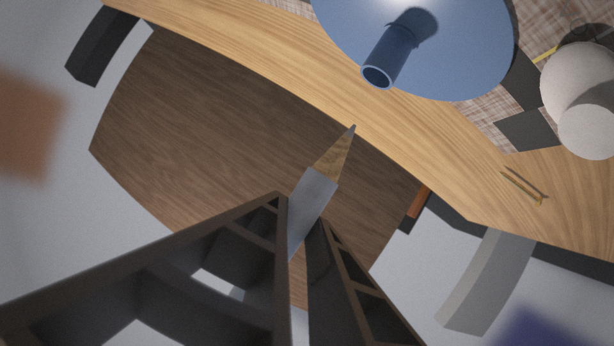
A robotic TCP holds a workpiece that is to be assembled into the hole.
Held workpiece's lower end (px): x=354, y=124
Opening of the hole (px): x=375, y=77
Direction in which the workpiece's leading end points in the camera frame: [0.53, -0.85, 0.02]
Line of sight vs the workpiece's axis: 71°
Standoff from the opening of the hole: 31.9 mm
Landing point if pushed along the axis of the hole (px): x=385, y=73
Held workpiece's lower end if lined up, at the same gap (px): x=346, y=125
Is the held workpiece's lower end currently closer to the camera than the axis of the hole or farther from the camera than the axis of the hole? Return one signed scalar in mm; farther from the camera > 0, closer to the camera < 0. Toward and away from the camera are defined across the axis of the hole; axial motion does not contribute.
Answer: -8.1
